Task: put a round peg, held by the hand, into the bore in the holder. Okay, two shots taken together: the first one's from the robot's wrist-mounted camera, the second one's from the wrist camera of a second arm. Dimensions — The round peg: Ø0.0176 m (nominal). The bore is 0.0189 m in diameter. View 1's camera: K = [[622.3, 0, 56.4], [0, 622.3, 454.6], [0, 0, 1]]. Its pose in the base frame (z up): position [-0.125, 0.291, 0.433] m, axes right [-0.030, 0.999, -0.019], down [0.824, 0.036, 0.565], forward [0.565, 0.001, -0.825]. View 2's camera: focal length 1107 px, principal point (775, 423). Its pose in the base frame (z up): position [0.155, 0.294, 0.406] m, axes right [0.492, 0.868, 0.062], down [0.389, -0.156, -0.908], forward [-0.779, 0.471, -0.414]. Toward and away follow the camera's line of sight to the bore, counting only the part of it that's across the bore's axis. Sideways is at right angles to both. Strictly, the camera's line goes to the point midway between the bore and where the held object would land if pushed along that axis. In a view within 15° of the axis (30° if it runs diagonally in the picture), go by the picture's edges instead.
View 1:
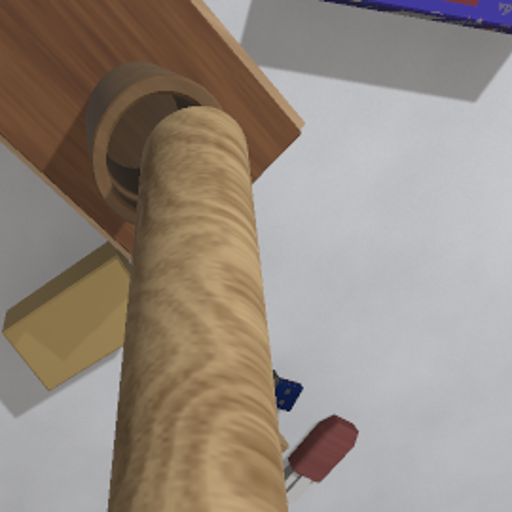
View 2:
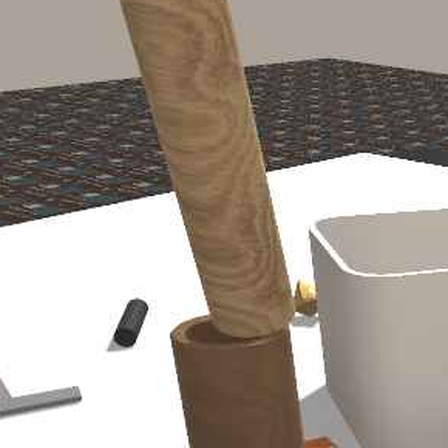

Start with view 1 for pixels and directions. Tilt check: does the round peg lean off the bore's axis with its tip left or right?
Right
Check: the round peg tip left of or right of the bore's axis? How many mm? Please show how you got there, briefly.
Tip at (193, 160), bore at (160, 157)
Gap along the axis ≈ 3.0 mm
Pushed straight in, it lands at (190, 157)
Its miss has a component of 30.1 px right
Scale that way ≈ 5.77 px/mm
Offset = 30.1 / 5.77 = 5.2 mm
Answer: 5.2 mm right
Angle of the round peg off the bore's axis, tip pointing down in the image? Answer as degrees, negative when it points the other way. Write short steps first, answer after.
Tip at (193, 160)
50 mm back along its center line: (194, 366)
If it were straight, that would be at (271, 245)
The difference has a component of 132.2 px down in the image
At about 8.63 px/mm, that's 132.2 / 8.63 = 15.3 mm
Its tail end leans asin(15.3 / 50) = 18° that way, so its tip points up in the image
Answer: -18
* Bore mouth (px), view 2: (230, 328)
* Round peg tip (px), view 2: (254, 312)
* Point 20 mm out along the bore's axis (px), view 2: (217, 241)
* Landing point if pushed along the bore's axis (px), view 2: (255, 325)
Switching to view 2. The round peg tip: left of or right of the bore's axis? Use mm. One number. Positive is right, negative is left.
5.2
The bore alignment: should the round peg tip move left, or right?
Left
